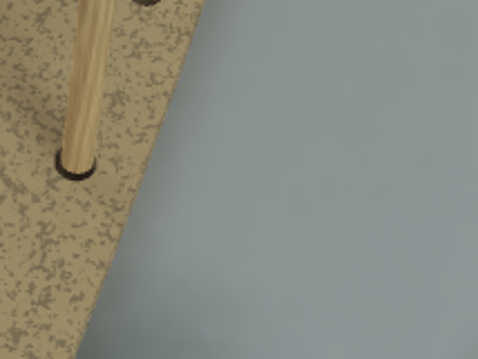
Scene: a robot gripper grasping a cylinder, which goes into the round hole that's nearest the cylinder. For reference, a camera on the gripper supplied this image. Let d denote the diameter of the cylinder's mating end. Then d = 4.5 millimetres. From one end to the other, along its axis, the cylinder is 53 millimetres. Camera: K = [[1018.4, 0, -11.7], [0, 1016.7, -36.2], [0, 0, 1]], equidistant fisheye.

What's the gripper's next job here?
Swing the cylinder's back end 3.2° to the right and 9.1° toward the viewer, pivoting on its tip. Then guide it straight in.
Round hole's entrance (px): [75, 162]
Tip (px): [77, 161]
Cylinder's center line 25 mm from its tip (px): [94, 29]
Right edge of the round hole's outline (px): [95, 166]
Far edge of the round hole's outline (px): [79, 145]
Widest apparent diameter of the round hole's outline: 41 px
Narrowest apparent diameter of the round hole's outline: 35 px
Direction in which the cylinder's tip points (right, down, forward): [-0.02, 0.78, 0.63]

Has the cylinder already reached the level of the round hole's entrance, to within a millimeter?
Yes
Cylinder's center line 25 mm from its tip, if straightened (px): [100, 55]
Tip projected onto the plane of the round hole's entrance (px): [76, 163]
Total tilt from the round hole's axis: 9.7°
